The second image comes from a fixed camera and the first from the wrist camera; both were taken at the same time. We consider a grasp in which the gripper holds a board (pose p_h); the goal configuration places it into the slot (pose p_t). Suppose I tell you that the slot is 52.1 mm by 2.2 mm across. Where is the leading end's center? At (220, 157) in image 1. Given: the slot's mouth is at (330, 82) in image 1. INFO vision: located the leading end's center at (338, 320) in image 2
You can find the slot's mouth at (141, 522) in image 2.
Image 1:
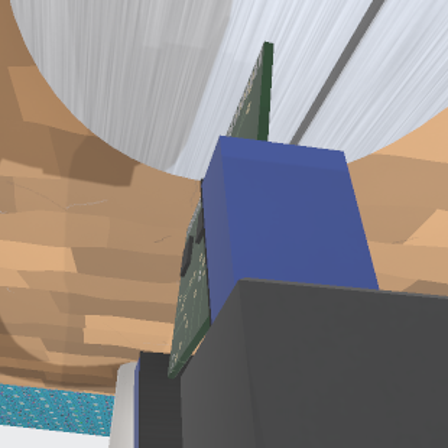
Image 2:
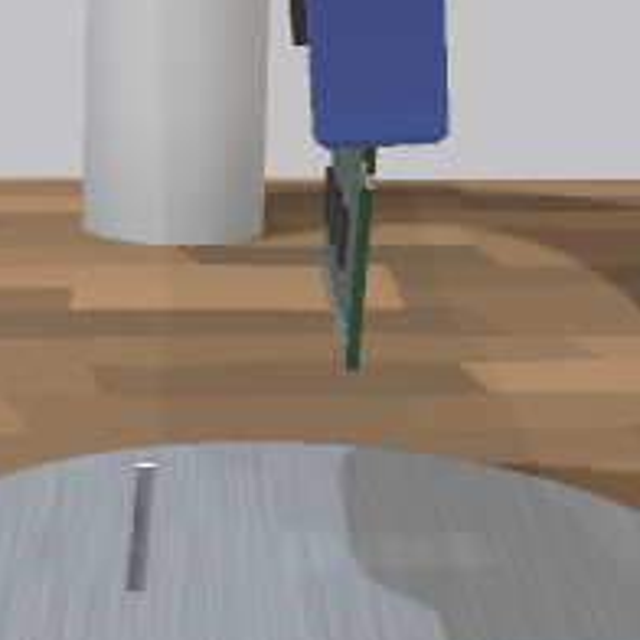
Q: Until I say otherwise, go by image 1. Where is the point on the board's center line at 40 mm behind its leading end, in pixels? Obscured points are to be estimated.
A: (201, 330)
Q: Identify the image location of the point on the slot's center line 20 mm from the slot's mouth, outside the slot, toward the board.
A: (334, 147)
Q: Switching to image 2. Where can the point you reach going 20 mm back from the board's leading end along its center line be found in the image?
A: (350, 173)
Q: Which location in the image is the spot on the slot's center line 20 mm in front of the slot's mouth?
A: (145, 380)
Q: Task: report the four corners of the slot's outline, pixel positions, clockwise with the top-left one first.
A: (138, 464), (153, 465), (145, 591), (127, 590)
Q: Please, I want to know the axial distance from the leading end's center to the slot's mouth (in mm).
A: 29.2 mm
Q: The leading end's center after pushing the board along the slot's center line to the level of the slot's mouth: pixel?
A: (330, 529)
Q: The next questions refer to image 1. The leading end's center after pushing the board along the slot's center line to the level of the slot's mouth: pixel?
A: (225, 59)
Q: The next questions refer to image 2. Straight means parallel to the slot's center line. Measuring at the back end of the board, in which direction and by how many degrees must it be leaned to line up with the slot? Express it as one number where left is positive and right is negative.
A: +3°
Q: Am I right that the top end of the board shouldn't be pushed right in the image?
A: Yes
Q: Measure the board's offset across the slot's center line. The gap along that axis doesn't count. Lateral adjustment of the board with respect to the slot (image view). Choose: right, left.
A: Left
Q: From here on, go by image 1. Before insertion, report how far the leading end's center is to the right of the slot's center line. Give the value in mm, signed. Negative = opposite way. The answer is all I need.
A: -23.4
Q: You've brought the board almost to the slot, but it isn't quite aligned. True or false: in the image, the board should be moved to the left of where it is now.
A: False
